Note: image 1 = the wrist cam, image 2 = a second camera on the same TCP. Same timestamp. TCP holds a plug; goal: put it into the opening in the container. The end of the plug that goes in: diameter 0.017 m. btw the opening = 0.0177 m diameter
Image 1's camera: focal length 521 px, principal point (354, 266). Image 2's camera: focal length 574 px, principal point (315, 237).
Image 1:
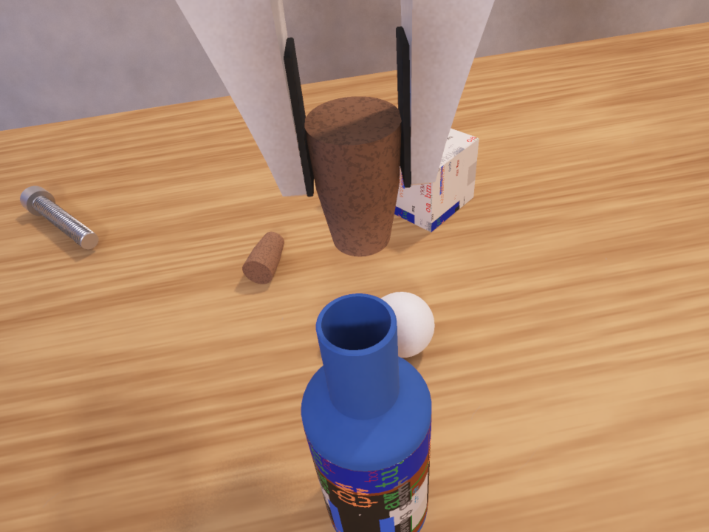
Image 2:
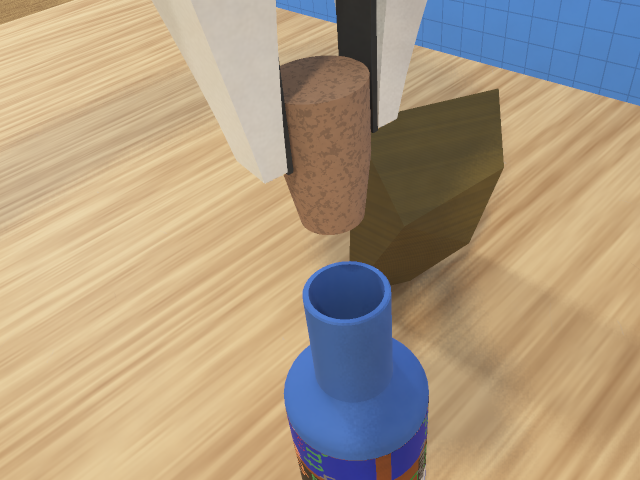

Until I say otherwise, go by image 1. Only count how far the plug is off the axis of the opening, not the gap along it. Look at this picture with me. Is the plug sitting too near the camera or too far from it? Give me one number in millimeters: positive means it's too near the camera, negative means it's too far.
-2.4 mm

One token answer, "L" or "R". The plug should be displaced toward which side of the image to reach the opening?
L

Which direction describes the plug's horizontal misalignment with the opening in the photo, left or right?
Right

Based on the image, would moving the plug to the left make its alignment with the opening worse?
No
